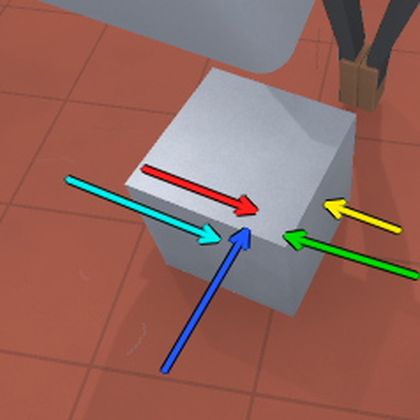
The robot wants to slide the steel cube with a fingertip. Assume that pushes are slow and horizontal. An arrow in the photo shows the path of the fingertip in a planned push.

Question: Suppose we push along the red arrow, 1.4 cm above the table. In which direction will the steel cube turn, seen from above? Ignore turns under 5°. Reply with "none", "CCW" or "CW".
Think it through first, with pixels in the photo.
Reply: The push goes from (144, 168) to (253, 210).
In the photo, it goes mostly right.
The center of mass is at (254, 194). Projected to the push's height, it's at (257, 211).
The push's line passes through the center of mass.
Pushing right, through the center of mass, slides it with almost no turn.
Answer: none
